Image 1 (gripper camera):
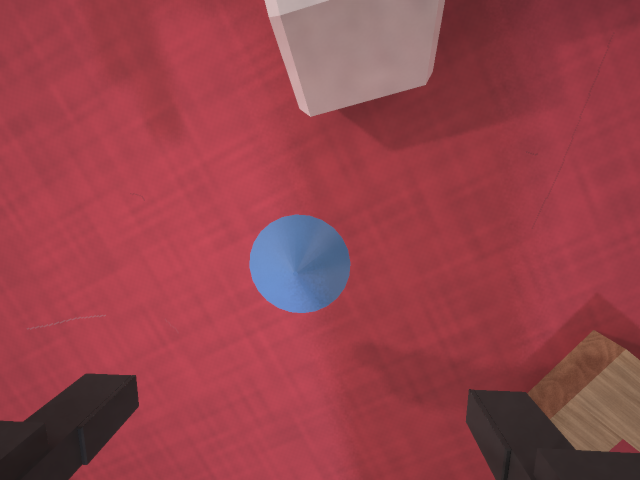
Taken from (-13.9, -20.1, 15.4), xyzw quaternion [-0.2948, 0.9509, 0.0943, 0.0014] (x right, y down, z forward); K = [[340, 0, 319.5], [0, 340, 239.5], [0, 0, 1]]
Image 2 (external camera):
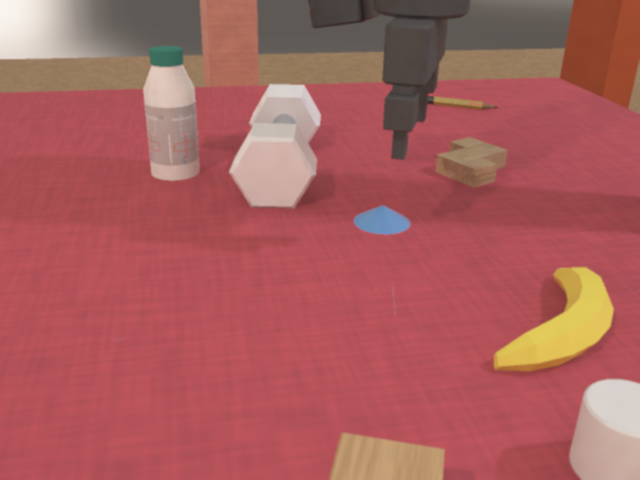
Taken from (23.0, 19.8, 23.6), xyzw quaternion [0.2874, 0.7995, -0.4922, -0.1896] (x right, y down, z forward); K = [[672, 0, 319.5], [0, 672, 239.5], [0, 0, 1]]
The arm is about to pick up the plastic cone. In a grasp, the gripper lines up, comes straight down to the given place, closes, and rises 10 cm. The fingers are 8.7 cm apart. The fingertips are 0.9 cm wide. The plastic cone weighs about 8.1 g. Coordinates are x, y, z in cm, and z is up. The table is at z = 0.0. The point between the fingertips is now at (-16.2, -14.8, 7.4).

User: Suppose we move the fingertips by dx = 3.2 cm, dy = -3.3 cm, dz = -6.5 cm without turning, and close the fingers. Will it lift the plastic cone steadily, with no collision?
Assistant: No
